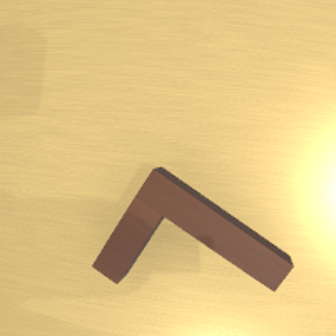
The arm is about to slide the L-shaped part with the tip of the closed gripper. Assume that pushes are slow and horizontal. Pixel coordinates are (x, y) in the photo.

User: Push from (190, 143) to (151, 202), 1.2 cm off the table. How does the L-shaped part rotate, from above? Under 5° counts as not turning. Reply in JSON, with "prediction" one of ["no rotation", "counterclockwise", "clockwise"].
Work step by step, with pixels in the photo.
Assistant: In the photo, it goes mostly down.
The center of mass is at (186, 231).
The push's line passes left of the center of mass.
Pushing down, left of the center of mass, turns it counterclockwise.
Answer: {"prediction": "counterclockwise"}
